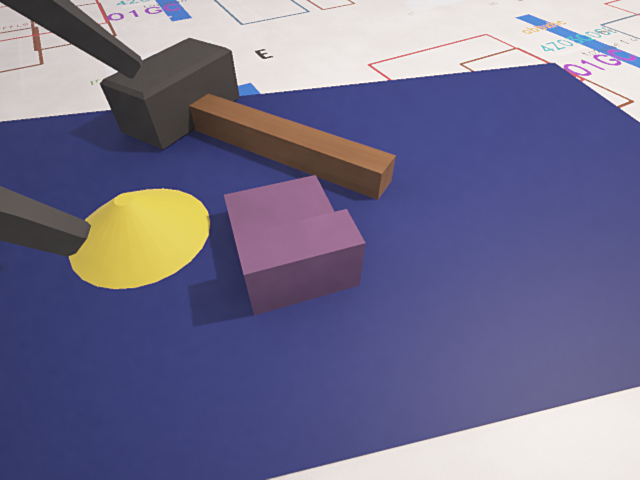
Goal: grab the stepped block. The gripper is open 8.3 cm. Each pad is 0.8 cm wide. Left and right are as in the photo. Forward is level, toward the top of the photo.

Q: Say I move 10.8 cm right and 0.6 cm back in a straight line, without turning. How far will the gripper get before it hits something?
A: All the way
